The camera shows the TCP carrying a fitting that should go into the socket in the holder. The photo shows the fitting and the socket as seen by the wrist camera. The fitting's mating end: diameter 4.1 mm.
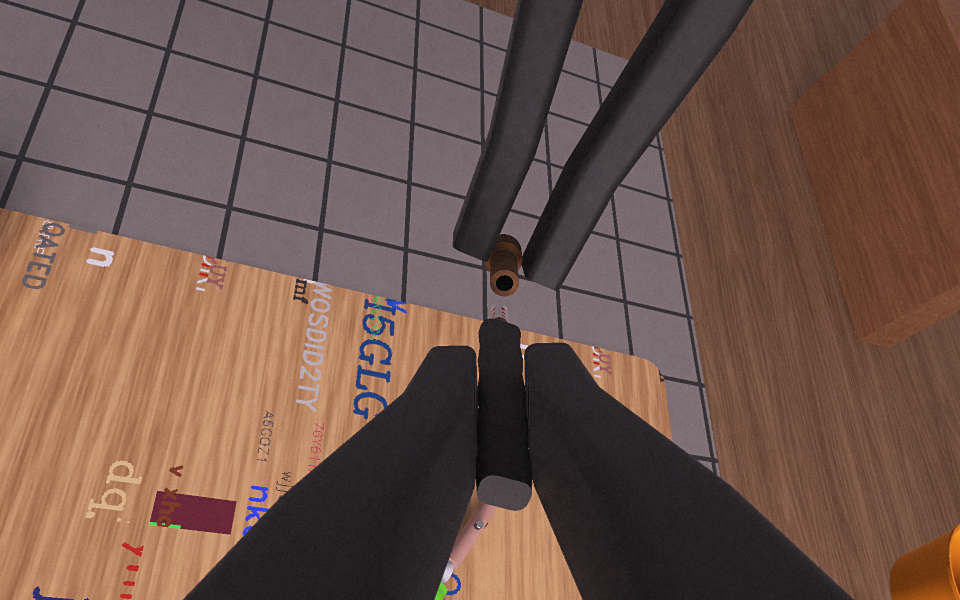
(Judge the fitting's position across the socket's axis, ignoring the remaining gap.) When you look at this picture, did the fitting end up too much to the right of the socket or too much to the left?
left
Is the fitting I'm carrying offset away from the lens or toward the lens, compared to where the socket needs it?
It's offset away from the lens.
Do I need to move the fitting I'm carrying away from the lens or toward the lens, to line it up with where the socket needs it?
I need to move it toward the lens.
